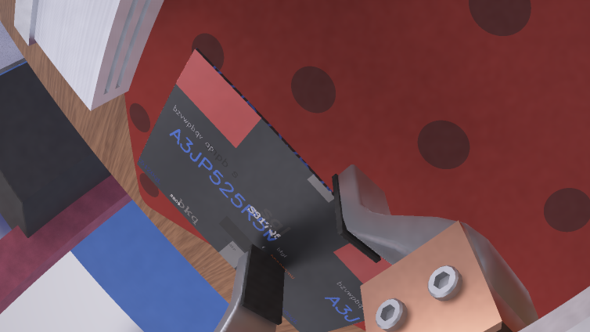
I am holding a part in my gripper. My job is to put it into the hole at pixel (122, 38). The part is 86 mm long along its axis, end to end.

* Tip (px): (160, 114)
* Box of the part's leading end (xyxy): [137, 51, 194, 161]
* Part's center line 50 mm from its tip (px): (276, 240)
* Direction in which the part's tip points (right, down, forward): [-0.68, -0.72, -0.14]
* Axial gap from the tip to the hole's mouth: 29.8 mm
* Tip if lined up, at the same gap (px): (178, 100)
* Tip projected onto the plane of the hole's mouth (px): (103, 50)

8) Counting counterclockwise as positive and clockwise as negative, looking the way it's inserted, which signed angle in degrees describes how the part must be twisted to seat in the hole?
2°

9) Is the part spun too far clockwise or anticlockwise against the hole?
clockwise

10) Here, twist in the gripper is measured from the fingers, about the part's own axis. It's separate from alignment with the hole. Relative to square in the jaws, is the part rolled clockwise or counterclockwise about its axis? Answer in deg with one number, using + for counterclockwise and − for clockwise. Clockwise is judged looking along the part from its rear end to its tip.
+18

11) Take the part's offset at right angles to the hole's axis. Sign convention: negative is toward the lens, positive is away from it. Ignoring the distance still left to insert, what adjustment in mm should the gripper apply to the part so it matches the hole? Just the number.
2.4

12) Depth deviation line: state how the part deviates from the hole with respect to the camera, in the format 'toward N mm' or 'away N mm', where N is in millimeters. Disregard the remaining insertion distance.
toward 2.4 mm

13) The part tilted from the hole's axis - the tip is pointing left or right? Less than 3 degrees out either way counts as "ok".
ok
